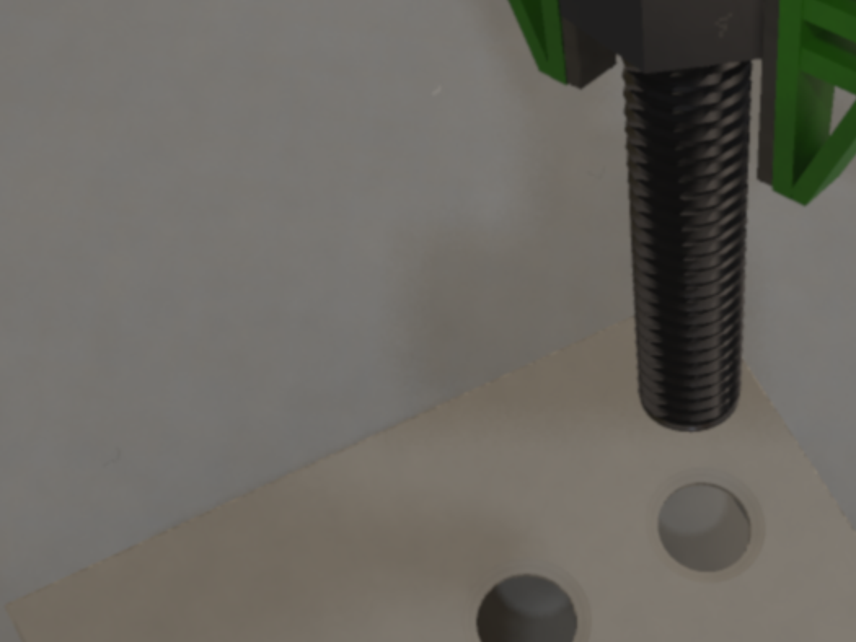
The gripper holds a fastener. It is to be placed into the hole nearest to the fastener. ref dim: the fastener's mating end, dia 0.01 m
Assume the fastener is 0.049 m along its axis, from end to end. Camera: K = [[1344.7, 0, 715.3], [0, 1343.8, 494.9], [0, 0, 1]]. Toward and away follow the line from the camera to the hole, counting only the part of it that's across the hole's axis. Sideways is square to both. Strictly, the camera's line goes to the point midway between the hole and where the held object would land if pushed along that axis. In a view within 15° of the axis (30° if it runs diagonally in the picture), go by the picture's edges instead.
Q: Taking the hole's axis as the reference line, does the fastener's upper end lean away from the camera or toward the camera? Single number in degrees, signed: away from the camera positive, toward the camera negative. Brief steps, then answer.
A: Tip at [689, 395]
30 mm back along its center line: [687, 140]
If it were straight, that would be at [758, 229]
The difference has a component of 61.7 px away from the camera
At about 10.86 px/mm, that's 61.7 / 10.86 = 5.7 mm
Its upper end leans asin(5.7 / 30) = 11° that way, so its tip points toward the camera
=> 11
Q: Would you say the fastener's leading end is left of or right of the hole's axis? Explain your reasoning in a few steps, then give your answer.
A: Tip at [689, 395], hole at [706, 524]
Gap along the axis ≈ 31.7 mm
Pushed straight in, it lands at [642, 508]
Its miss has a component of 64.0 px left
Scale that way ≈ 8.49 px/mm
Offset = 64.0 / 8.49 = 7.5 mm
=> Left
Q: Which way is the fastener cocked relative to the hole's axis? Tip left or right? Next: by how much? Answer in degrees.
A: Right, 16°
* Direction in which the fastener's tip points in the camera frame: [-0.01, 0.61, 0.80]
